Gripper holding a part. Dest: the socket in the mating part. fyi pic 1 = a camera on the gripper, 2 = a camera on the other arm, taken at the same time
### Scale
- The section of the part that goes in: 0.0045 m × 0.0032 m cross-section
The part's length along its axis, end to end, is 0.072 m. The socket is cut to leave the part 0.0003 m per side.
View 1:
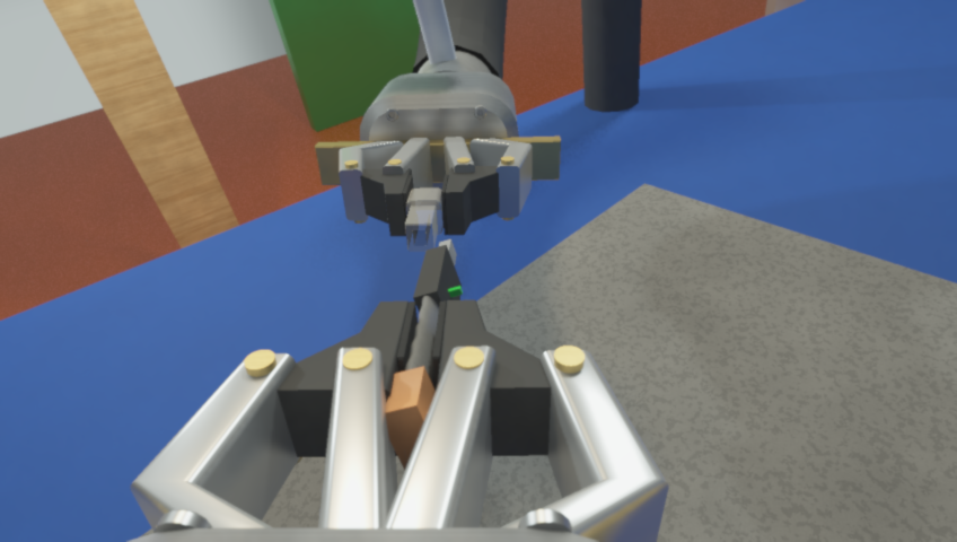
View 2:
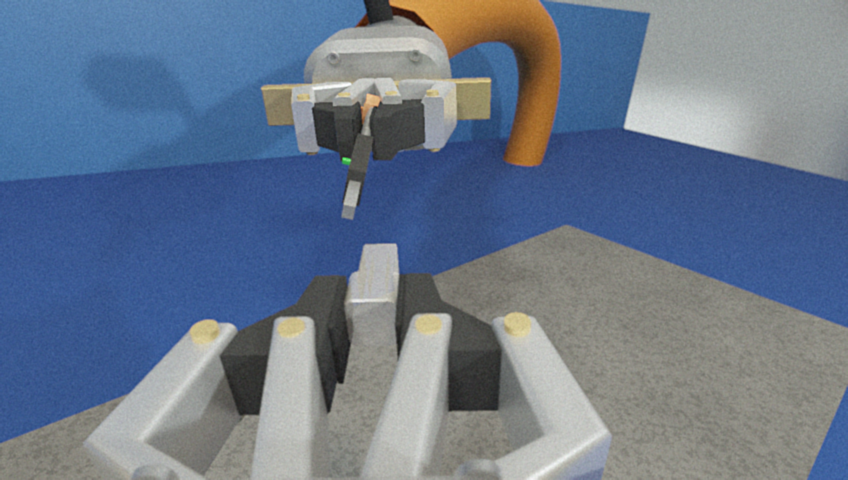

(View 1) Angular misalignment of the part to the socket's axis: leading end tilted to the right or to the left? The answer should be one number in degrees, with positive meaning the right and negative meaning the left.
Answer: +1
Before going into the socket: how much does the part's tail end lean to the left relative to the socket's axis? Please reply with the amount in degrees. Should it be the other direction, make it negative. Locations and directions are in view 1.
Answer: +1
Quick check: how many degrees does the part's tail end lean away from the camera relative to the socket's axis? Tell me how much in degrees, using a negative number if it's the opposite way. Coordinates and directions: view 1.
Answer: -5
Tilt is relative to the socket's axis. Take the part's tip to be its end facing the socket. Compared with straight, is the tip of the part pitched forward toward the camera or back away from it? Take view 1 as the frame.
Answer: The tip is pitched back away from the camera.
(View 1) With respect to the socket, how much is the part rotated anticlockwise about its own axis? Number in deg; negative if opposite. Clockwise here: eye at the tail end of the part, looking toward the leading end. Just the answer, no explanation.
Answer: +16
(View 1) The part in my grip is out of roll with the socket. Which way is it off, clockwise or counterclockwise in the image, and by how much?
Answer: Counterclockwise, by 16°.
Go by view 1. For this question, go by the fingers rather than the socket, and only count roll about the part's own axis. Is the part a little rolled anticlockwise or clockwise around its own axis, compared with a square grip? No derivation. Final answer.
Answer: anticlockwise
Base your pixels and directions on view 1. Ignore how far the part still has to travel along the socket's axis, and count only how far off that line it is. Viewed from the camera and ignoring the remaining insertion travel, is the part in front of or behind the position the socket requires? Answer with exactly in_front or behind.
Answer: in_front
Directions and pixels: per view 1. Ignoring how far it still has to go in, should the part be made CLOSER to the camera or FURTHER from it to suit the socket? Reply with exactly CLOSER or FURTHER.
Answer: FURTHER
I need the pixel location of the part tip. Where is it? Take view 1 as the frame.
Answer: (448, 248)
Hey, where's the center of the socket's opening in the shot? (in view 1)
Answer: (419, 238)
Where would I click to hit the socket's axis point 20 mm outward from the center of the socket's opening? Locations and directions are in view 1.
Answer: (411, 273)
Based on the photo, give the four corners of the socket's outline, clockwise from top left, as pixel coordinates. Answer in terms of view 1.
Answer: (412, 230), (425, 230), (426, 245), (414, 246)
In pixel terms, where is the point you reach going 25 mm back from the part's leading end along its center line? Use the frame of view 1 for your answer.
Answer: (439, 291)
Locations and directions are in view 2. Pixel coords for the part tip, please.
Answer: (348, 211)
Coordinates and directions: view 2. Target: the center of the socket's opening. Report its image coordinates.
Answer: (381, 259)
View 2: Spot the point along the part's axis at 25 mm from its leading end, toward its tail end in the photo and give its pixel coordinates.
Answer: (358, 167)
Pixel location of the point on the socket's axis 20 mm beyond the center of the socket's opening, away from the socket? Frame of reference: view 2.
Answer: (387, 220)
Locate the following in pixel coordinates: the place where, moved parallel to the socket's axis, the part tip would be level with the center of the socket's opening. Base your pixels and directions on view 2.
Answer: (339, 242)
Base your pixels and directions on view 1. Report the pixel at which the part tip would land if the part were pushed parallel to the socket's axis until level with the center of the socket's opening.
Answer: (451, 221)
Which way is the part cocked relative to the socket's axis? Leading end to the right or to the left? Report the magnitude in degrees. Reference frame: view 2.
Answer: right, 1°
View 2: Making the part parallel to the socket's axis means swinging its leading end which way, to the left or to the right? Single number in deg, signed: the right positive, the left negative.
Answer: -1
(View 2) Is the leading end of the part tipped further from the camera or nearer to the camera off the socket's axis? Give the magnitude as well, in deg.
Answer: further, 5°
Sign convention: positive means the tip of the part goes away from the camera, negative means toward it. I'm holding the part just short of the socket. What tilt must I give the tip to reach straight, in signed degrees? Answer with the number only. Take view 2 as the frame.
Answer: -5
